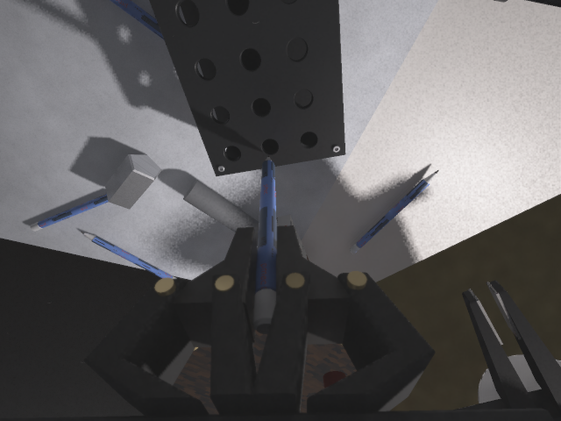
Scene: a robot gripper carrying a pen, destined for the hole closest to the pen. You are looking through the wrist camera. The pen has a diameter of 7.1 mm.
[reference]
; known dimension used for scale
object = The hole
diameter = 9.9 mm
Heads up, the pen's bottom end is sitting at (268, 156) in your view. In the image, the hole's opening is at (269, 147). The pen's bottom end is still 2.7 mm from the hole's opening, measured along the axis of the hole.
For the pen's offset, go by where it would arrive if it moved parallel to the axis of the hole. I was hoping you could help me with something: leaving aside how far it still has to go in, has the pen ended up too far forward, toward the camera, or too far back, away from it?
back
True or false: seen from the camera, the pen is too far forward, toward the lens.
False
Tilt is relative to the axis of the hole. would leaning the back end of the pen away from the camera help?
yes
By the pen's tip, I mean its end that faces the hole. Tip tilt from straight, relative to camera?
2° away from the camera.
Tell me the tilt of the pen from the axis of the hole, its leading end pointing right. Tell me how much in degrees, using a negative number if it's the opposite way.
-2
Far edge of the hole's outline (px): (269, 154)
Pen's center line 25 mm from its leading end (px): (268, 175)
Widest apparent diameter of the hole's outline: 16 px
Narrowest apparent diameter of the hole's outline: 15 px
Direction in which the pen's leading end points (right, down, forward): [-0.03, -0.58, 0.82]
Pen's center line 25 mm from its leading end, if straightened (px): (266, 177)
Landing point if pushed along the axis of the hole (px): (268, 154)
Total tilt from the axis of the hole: 3°
